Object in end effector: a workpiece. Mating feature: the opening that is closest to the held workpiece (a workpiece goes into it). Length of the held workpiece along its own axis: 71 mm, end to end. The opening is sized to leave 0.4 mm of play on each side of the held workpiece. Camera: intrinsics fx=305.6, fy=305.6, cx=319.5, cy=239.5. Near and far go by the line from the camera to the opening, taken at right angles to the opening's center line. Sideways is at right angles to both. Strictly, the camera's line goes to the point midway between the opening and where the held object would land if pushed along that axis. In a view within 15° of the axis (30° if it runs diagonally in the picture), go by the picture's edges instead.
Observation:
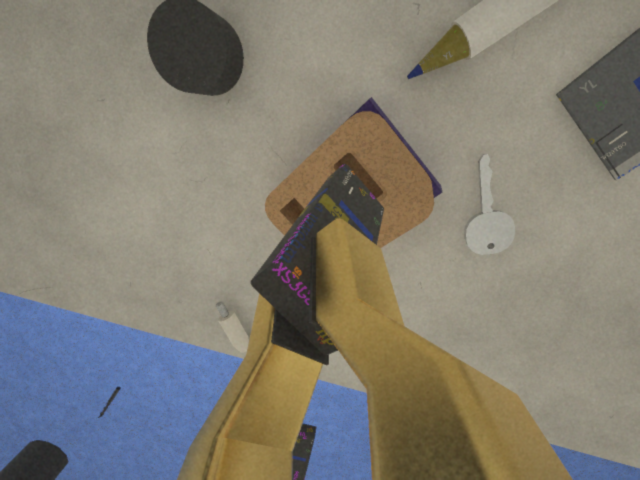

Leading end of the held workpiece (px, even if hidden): x=356, y=193
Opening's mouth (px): x=357, y=180
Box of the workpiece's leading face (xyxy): [329, 164, 383, 220]
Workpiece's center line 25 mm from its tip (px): x=344, y=219
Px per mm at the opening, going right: 2.1
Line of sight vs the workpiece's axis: 23 degrees
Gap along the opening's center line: 2.24 cm
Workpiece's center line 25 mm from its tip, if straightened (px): x=344, y=219
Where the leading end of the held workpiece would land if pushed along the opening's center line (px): x=363, y=176
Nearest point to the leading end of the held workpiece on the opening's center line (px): x=349, y=198
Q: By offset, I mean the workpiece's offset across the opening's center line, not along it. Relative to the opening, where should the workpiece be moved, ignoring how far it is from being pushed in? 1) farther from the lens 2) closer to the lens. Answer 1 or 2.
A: 1
